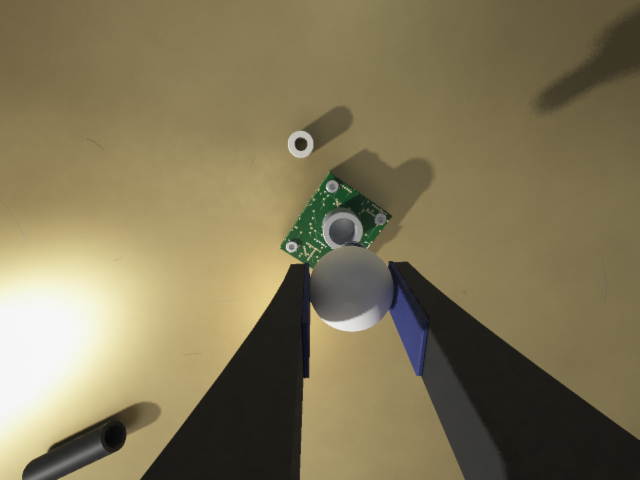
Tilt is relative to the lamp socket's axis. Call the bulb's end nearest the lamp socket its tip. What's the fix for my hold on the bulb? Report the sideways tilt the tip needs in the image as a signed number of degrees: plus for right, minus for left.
-8°
